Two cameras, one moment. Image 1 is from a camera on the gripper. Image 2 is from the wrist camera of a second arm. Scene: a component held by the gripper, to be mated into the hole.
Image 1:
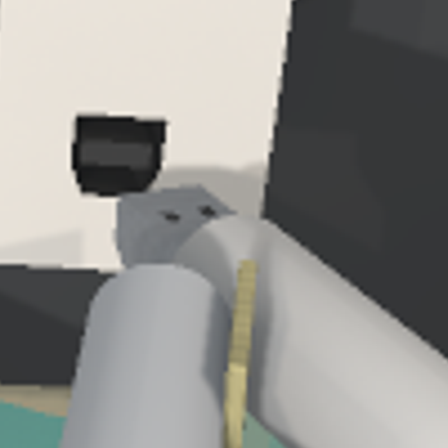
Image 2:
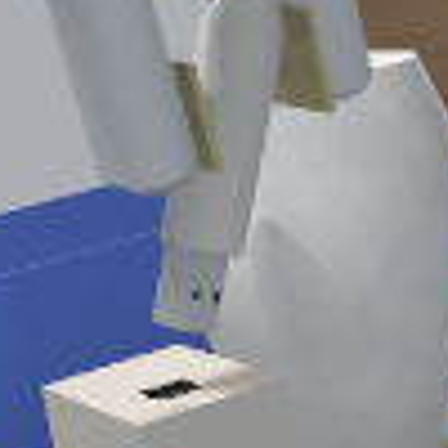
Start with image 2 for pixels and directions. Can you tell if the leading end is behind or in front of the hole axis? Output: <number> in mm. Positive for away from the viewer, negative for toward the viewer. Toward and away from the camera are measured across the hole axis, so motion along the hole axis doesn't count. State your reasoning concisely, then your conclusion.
Image 2: leading end at (186, 329), hole at (172, 389)
Image 1: leading end at (154, 227), hole at (117, 157)
Let g be the gap along the axis, d the offset away from image 2's camera, and s the offset to the right in image 2
s ≈ 3.6 mm
In image 2 it looks 8.6 mm out along the axis: 0.96 g + 0.28 d = 8.6
In image 1 it looks 1.0 mm across the axis (right is positive): 0.79 d + 0.61 s = 1.0
Solving: g = 9.4 mm, d = -1.5 mm
Answer: -1.5

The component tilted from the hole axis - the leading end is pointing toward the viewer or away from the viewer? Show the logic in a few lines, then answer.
If it were straight, the component would be seen about 76° from end-on
It's seen about 84° from end-on
Its back end leans 84 - 76 = 8° away from the viewer, so its leading end points toward the viewer
Answer: toward

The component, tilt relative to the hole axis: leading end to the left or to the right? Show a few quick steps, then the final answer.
Leading end at (186, 329)
30 mm back along its center line: (222, 131)
If it were straight, that would be at (153, 132)
The difference has a component of 69.5 px to the right
At about 6.81 px/mm, that's 69.5 / 6.81 = 10.2 mm
Its back end leans asin(10.2 / 30) = 20° that way, so its leading end points to the left
Answer: left

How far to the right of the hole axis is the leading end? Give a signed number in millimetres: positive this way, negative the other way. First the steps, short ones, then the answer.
Leading end at (186, 329), hole at (172, 389)
Gap along the axis ≈ 9.5 mm
Pushed straight in, it lands at (196, 388)
Its miss has a component of 23.8 px to the right
Scale that way ≈ 6.57 px/mm
Offset = 23.8 / 6.57 = 3.6 mm
Answer: 3.6
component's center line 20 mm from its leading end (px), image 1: (270, 325)
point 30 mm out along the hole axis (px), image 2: (139, 198)
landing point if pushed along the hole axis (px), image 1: (140, 190)
